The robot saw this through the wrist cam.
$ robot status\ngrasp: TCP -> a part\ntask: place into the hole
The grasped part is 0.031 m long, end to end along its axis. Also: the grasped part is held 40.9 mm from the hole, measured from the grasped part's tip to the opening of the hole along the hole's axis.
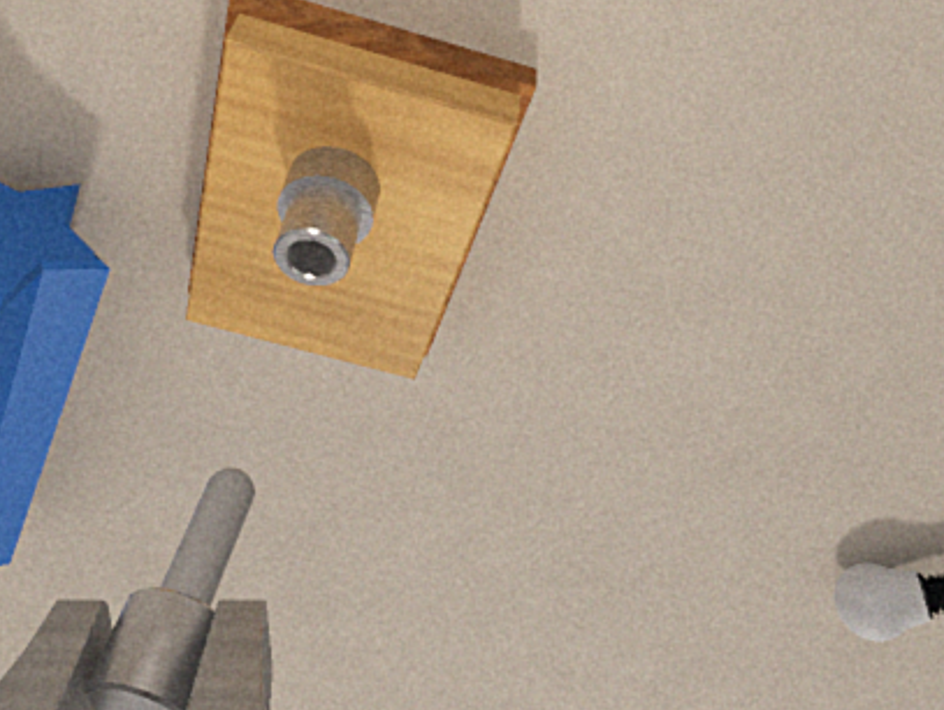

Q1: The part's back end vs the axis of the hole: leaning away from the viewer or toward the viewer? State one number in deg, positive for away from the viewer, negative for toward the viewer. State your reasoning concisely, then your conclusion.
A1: Tip at [238, 472]
30 mm back along its center line: [141, 700]
If it were straight, that would be at [166, 701]
The difference has a component of 6.1 px away from the viewer
At about 3.59 px/mm, that's 6.1 / 3.59 = 1.7 mm
Its back end leans asin(1.7 / 30) = 3° that way, so its tip points toward the viewer
Final answer: 3
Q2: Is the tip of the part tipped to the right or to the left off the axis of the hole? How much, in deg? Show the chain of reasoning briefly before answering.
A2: Tip at [238, 472]
30 mm back along its center line: [141, 700]
If it were straight, that would be at [166, 701]
The difference has a component of 24.9 px to the left
At about 9.05 px/mm, that's 24.9 / 9.05 = 2.8 mm
Its back end leans asin(2.8 / 30) = 5° that way, so its tip points to the right
Final answer: 5 degrees right
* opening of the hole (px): [310, 259]
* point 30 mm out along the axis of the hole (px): [266, 402]
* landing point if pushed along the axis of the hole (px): [303, 264]
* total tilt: 6 degrees
